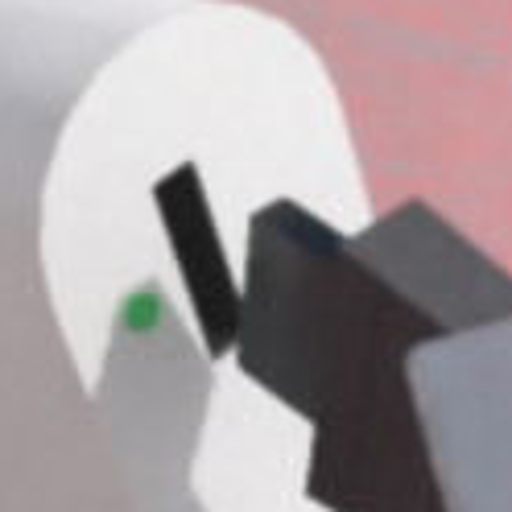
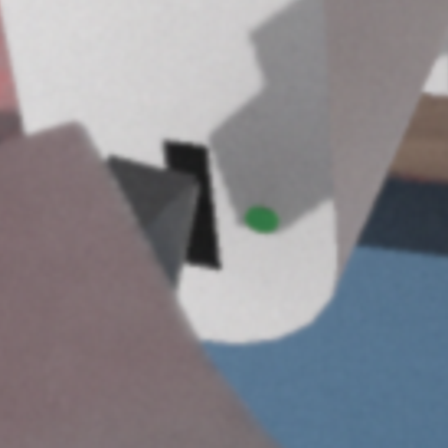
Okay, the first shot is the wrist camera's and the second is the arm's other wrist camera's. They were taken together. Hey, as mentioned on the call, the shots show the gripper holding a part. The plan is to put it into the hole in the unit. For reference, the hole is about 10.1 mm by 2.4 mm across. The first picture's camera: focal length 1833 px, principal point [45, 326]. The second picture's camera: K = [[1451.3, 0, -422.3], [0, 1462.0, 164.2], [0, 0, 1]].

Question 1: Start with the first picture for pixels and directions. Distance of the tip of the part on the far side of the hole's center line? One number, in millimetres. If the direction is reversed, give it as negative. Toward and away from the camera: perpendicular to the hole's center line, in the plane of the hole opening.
0.0
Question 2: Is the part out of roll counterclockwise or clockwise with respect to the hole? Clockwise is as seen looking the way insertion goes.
Clockwise
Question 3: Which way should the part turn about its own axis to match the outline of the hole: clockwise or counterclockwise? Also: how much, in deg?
Counterclockwise, 8°
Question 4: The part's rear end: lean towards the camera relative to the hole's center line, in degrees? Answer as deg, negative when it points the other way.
-15
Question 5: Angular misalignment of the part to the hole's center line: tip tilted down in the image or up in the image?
Up
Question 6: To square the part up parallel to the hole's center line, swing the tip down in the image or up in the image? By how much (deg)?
Down, 14°
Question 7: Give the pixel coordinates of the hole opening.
[203, 263]
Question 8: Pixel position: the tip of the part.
[256, 282]
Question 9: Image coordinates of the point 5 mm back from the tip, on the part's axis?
[335, 338]
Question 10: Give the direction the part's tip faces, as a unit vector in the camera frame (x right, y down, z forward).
[-0.65, -0.52, 0.56]
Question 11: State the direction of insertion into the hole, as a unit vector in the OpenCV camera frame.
[-0.58, -0.26, 0.78]
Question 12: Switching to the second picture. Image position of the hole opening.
[192, 206]
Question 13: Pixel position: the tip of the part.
[170, 246]
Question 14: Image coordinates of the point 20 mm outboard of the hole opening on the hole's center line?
[66, 435]
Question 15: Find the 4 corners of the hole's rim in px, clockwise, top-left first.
[165, 142], [204, 147], [218, 268], [181, 261]
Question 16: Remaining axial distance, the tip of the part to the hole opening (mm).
3.9 mm
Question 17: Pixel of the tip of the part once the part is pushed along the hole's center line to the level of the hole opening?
[192, 206]
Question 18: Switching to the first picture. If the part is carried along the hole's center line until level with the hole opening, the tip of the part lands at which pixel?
[203, 262]
